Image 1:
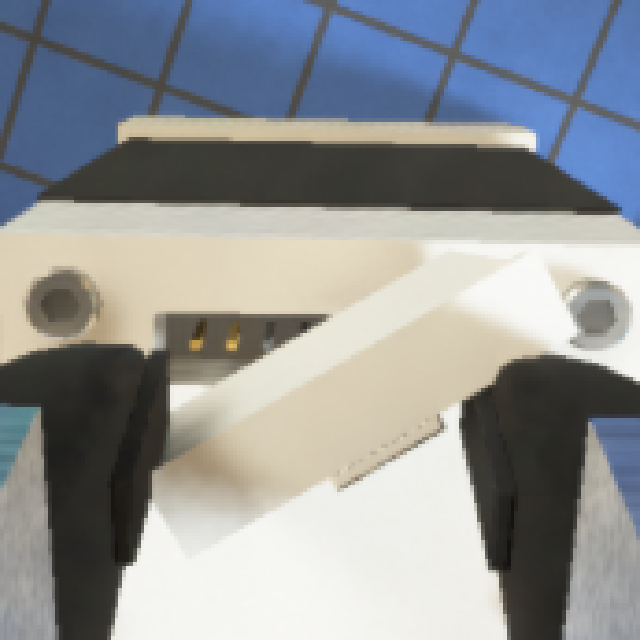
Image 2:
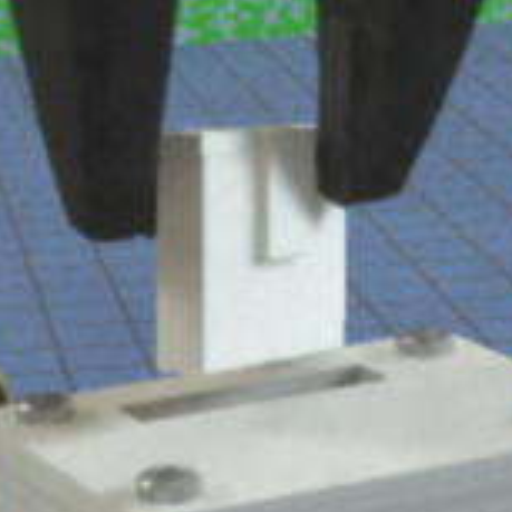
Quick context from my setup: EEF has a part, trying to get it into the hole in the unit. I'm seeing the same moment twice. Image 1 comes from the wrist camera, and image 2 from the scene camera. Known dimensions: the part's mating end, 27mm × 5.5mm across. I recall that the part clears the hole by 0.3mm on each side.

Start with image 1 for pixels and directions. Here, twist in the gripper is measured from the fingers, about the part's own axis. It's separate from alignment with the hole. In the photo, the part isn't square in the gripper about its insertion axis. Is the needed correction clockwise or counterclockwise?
Clockwise
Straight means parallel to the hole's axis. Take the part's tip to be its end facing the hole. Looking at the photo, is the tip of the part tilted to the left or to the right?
To the left.
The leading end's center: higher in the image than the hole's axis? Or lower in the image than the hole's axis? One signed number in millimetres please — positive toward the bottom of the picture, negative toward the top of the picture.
0.0
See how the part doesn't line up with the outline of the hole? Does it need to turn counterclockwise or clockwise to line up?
clockwise
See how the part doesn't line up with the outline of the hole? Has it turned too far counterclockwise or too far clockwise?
counterclockwise
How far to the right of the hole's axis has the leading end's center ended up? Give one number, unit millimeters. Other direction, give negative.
0.0
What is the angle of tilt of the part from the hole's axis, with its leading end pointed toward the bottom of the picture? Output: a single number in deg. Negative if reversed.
8
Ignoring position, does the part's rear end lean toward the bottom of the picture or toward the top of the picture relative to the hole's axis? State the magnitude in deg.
8 degrees up
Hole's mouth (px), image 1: [321, 351]
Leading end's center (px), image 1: [321, 362]
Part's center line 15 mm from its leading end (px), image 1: [345, 388]
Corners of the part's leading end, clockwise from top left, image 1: [156, 418], [451, 247], [484, 307], [192, 476]
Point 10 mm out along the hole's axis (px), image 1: [321, 384]
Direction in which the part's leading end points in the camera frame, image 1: [-0.11, -0.13, 0.98]
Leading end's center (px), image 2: [253, 360]
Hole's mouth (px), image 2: [253, 392]
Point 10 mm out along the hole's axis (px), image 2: [251, 294]
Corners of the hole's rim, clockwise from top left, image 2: [114, 407], [359, 363], [391, 378], [142, 423]
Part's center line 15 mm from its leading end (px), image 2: [253, 207]
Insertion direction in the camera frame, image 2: [0.07, 0.96, 0.26]
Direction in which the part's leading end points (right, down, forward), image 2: [0.01, 1.00, 0.09]
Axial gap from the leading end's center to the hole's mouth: 3.3 mm
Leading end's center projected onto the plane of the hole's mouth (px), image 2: [253, 392]
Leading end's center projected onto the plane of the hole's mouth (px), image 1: [321, 351]
